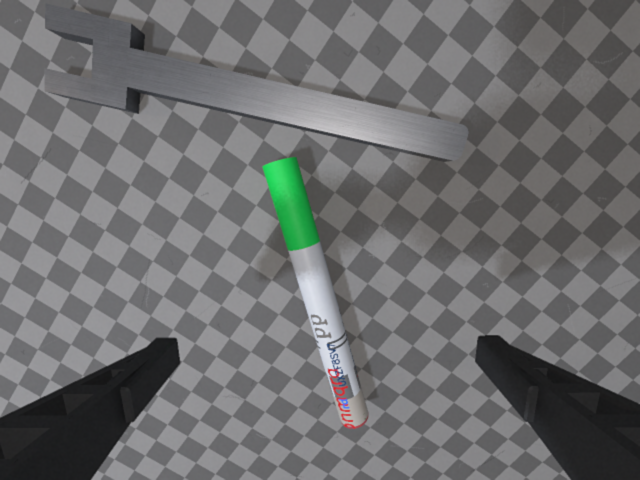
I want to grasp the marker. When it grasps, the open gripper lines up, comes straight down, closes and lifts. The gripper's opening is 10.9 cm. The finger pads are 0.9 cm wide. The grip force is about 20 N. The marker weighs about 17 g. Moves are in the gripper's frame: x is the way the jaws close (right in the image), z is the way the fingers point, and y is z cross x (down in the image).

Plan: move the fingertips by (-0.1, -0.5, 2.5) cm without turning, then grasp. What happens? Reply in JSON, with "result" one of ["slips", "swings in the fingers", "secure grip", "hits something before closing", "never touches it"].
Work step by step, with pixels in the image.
Open fingertips: (204, 308) and (444, 306)
Their height above the table: 2.2 cm
Way in: clear.
Between the pads: nothing. They close 0.5 cm short of it.
Answer: {"result": "never touches it"}
